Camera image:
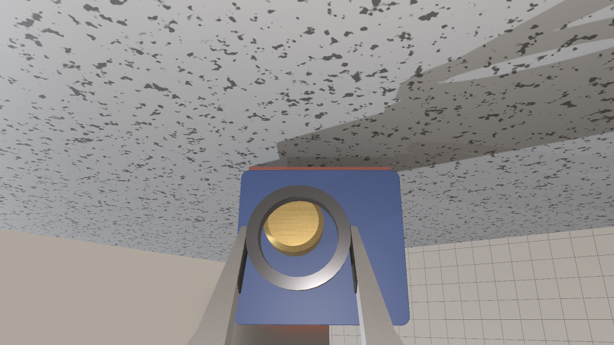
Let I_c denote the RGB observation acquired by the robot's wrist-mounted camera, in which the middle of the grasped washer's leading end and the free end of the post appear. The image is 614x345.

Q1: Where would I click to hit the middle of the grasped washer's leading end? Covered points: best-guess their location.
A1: (299, 238)
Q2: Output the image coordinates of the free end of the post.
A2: (293, 220)
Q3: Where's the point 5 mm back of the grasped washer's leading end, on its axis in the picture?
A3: (298, 236)
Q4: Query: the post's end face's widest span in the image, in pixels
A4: 51
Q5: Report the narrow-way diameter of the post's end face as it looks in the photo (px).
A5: 49
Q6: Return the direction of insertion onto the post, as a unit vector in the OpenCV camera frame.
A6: [0.01, 0.34, 0.94]
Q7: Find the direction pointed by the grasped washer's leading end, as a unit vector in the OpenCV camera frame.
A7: [0.04, 0.32, 0.95]
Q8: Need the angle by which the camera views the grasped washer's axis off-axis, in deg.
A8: 10
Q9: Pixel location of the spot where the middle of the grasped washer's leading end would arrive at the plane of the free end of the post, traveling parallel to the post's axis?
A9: (299, 240)
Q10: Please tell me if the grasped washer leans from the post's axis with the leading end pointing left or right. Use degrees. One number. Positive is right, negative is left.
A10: 1
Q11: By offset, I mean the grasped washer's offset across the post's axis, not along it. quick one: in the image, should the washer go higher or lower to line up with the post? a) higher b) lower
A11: a
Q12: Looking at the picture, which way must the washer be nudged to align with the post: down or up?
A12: Up
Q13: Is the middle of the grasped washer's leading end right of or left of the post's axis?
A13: Right
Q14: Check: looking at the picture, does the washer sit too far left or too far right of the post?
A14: Too far right
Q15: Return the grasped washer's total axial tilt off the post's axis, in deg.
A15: 2
